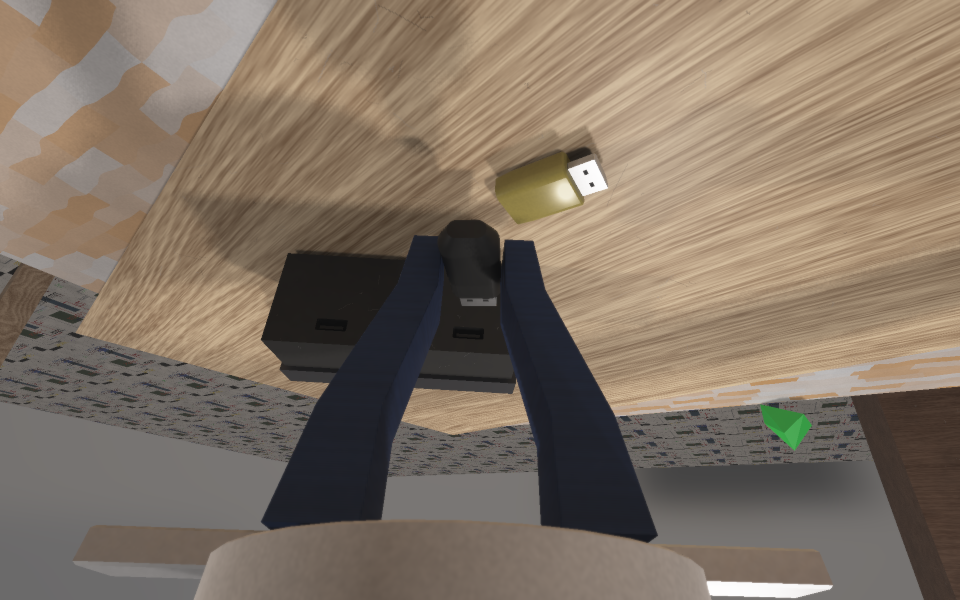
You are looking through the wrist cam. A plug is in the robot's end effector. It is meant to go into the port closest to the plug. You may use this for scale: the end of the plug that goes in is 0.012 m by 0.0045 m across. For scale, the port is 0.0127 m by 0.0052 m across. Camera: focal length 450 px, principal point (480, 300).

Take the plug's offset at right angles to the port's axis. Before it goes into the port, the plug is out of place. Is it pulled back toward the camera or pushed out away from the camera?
Pulled back

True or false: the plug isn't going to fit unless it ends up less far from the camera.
False

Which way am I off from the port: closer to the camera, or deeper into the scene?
Closer to the camera.

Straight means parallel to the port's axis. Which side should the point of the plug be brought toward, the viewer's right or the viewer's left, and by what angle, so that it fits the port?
The viewer's left, 5°

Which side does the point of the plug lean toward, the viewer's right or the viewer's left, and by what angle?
The viewer's right, 5°

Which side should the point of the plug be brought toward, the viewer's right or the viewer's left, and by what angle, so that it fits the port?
The viewer's left, 5°

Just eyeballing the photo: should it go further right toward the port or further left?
It should go further left.

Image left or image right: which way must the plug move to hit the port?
Image left

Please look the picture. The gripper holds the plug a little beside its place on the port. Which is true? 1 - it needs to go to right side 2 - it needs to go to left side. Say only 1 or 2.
2

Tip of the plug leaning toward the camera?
No

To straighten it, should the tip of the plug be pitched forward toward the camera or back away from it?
The tip should be pitched forward toward the camera.

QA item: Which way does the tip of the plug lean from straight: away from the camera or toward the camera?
The tip leans 9° away from the camera.
